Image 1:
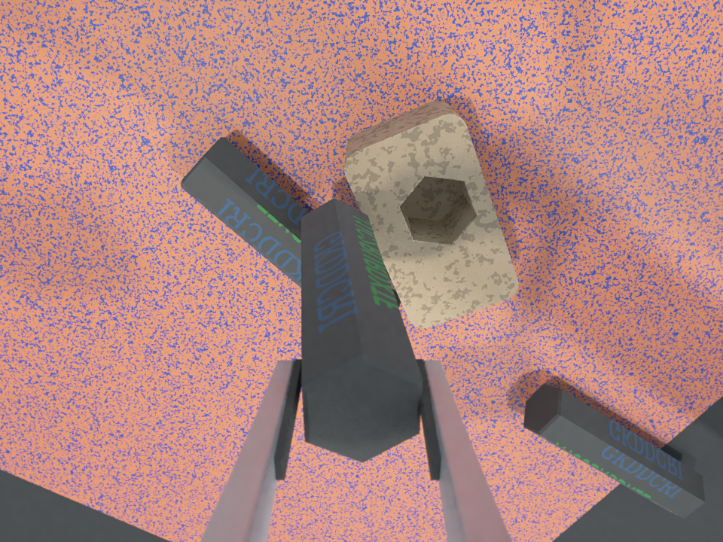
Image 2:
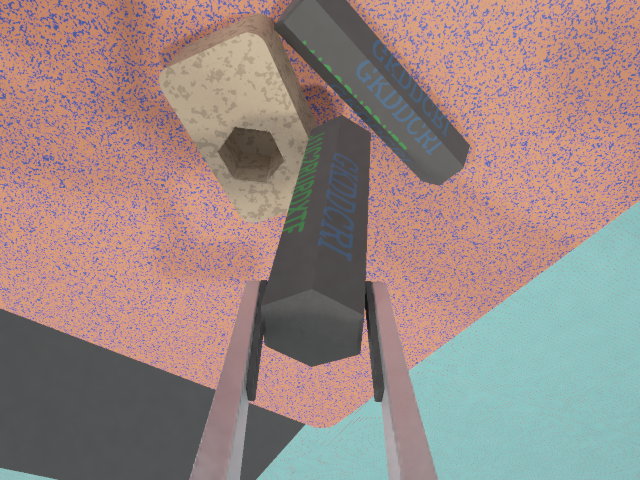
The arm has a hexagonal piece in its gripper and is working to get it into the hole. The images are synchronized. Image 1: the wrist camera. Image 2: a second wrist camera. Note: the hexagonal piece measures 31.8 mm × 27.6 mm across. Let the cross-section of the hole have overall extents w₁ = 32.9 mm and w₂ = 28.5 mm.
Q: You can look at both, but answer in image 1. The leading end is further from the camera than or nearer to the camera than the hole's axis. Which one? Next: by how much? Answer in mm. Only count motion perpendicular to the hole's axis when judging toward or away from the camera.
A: 2.1 mm further
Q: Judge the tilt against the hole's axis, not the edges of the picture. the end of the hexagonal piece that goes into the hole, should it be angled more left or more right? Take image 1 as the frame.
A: right
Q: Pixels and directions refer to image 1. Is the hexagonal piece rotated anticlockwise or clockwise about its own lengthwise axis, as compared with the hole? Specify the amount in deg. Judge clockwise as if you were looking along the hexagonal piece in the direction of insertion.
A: 23 degrees clockwise
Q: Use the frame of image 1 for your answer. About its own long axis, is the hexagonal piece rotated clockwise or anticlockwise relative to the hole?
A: Clockwise
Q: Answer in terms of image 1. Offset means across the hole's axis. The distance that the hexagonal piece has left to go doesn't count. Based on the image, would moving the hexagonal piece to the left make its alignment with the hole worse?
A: Yes
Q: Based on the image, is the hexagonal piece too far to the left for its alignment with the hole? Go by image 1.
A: Yes
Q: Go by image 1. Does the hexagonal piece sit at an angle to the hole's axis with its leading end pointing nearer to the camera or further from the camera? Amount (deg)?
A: 1 degree nearer
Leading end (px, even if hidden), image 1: [334, 233]
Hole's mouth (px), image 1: [438, 211]
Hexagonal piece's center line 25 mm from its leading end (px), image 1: [338, 257]
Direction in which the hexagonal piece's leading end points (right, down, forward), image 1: [-0.10, -0.42, 0.90]
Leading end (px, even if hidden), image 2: [340, 145]
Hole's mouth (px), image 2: [251, 156]
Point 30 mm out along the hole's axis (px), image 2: [242, 188]
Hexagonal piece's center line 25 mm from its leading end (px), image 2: [336, 171]
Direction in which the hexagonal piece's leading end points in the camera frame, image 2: [0.11, -0.61, 0.79]
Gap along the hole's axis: 3.7 mm
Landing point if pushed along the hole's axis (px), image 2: [340, 142]
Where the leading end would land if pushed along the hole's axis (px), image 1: [335, 230]
